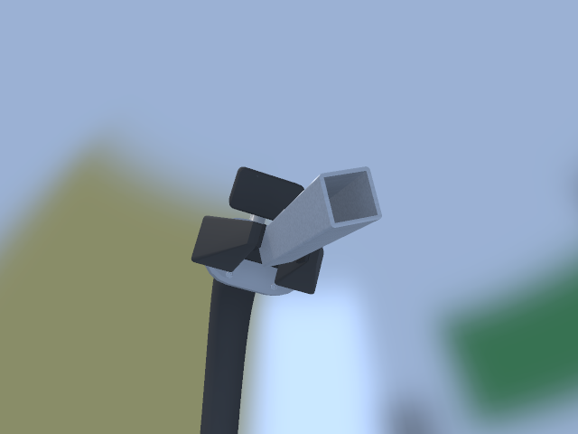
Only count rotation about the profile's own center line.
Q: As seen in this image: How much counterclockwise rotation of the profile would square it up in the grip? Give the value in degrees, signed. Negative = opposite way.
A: -27
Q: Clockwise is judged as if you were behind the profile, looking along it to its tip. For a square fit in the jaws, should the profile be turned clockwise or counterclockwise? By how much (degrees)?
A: counterclockwise, 27°
